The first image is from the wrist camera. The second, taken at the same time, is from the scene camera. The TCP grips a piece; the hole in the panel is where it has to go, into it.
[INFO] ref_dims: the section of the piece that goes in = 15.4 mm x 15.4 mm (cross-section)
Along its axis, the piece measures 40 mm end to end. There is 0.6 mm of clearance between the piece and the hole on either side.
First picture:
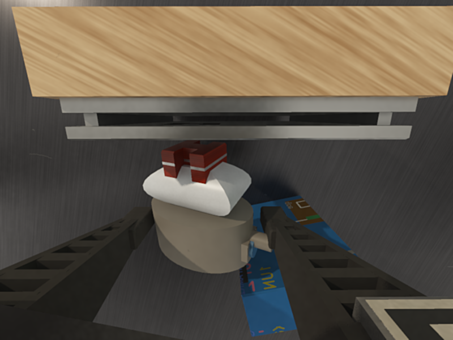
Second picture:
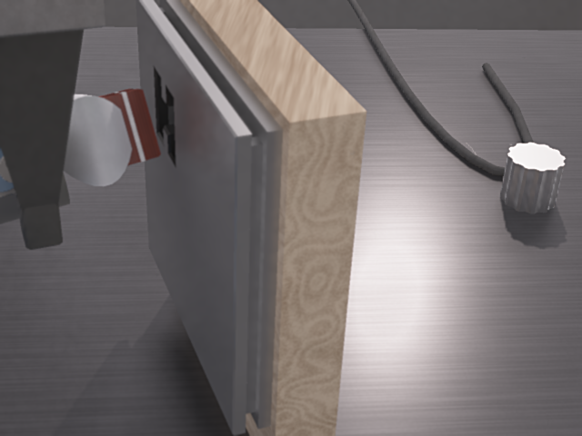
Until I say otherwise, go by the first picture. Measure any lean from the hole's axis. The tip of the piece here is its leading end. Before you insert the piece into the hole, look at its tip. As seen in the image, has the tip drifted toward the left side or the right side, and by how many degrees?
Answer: The left side, 2 degrees
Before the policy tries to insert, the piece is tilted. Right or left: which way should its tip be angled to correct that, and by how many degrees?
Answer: Right, 2 degrees
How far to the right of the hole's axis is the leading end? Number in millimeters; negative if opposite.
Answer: 0.1
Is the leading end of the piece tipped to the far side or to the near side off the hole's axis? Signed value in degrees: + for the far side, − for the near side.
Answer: -8
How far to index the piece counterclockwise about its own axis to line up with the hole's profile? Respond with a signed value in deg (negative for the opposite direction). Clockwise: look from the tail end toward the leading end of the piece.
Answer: -25
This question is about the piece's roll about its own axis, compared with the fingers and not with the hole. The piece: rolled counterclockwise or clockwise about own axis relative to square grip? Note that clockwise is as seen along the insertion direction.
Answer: Counterclockwise
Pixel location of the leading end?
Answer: [195, 146]
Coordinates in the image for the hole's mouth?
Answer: [194, 133]
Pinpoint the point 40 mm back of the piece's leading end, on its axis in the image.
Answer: [203, 241]
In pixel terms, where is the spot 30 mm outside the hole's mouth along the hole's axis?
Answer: [198, 218]
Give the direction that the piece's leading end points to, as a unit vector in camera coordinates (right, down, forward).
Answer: [-0.02, -0.92, -0.38]
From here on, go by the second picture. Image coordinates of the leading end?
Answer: [146, 120]
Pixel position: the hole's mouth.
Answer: [164, 116]
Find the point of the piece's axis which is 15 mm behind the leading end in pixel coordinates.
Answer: [82, 138]
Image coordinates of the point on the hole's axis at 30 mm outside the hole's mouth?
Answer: [30, 134]
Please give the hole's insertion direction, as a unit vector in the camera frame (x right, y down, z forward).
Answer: [0.93, -0.17, 0.33]
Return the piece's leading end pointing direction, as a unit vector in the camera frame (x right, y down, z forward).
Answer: [0.92, -0.29, 0.26]
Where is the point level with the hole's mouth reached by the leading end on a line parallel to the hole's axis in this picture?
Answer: [164, 118]
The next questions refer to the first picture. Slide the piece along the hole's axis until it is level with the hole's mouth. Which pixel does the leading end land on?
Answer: [194, 133]
